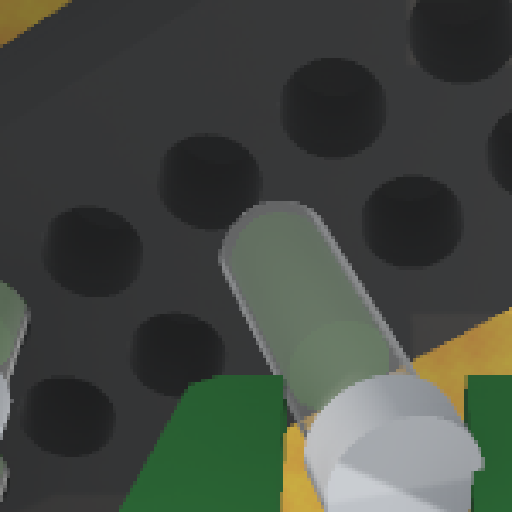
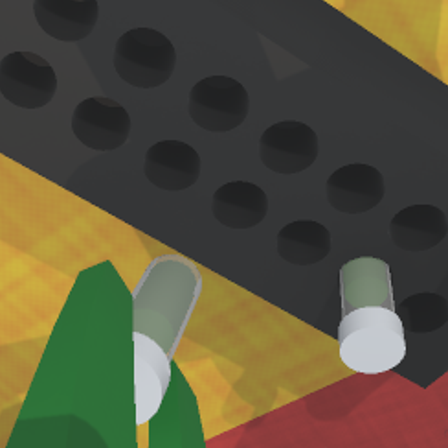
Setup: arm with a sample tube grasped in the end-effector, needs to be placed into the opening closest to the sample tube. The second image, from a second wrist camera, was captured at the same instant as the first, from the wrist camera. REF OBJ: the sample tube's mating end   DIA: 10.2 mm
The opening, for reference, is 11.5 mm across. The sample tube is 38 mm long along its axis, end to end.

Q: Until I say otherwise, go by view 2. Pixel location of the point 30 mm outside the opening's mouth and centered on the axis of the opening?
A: (157, 262)
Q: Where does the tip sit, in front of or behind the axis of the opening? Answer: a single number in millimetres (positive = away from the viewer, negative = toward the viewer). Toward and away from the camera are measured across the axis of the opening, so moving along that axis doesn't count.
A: 4
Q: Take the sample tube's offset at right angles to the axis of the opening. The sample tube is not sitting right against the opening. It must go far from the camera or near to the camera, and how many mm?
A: Near to the camera, by 4 mm.
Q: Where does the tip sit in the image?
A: (174, 279)
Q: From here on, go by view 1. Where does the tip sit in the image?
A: (272, 246)
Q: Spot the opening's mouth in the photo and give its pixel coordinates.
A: (333, 109)
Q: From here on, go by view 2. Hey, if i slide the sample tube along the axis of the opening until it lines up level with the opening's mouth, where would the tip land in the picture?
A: (186, 185)
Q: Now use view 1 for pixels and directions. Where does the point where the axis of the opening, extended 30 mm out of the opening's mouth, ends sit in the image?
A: (328, 243)
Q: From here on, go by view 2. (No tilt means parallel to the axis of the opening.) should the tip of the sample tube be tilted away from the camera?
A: no
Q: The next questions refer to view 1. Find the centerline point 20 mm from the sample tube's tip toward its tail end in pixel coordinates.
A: (334, 358)
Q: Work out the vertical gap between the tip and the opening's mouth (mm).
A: 29
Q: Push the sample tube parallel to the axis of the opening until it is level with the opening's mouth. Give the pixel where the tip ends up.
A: (284, 115)
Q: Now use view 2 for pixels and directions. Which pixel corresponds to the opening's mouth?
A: (172, 165)
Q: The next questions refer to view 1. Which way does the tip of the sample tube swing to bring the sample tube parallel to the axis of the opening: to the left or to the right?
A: right
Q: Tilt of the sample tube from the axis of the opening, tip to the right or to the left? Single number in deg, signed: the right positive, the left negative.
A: -17
